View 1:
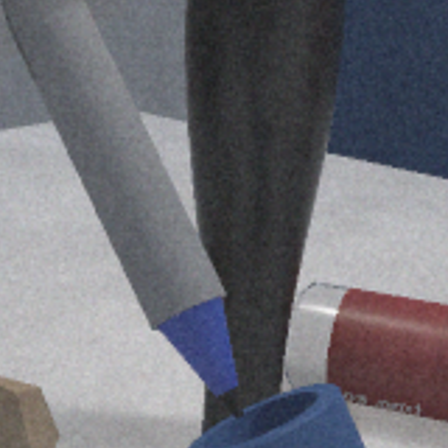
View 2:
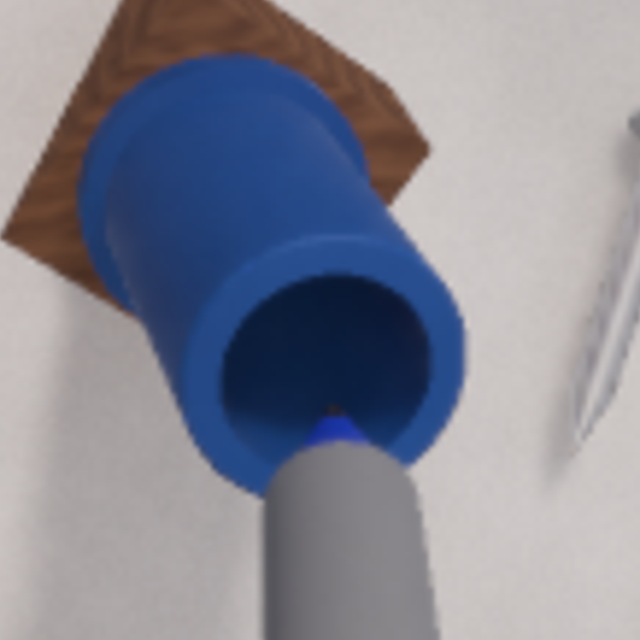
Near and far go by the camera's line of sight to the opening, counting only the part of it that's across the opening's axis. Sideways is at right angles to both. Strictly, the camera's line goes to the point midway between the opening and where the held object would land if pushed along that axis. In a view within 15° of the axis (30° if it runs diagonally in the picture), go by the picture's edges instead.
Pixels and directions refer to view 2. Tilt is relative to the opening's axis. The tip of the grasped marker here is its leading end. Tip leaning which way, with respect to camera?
Away from the camera.
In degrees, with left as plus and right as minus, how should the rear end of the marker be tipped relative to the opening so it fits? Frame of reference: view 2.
-10.9°
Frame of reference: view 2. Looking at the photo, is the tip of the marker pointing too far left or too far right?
It's pointing too far right.
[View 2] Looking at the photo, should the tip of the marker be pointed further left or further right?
It should be pointed further left.
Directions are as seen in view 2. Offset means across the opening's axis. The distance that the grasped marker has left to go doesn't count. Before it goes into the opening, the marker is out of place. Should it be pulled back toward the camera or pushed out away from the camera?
Pulled back
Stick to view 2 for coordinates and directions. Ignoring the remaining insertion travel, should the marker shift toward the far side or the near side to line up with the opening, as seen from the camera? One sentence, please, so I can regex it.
It should shift toward the near side.
